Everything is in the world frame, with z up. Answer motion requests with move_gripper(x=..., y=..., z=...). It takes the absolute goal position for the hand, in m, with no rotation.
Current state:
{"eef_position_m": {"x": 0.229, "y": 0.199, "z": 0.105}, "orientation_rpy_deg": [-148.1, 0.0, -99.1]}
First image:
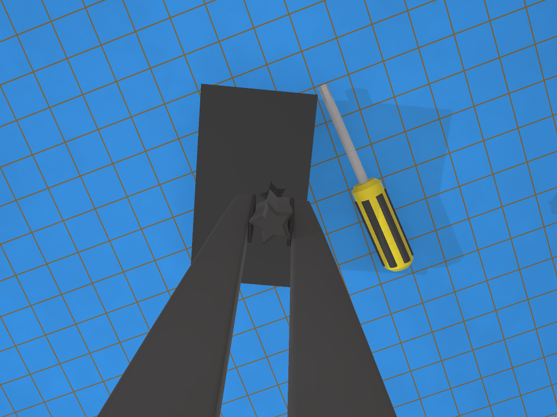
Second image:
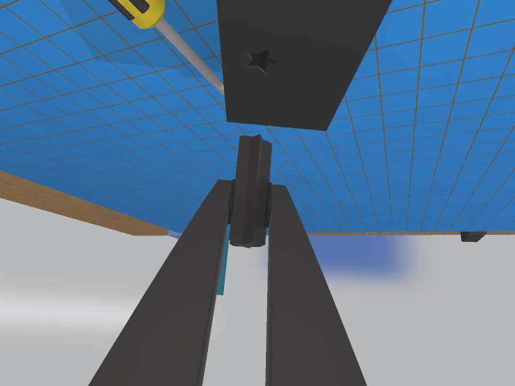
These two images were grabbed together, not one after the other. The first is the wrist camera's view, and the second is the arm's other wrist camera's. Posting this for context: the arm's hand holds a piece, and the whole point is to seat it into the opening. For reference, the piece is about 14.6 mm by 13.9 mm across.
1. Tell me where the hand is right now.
{"x": 0.229, "y": 0.199, "z": 0.105}
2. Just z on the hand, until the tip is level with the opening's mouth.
move_gripper(x=0.229, y=0.199, z=0.064)
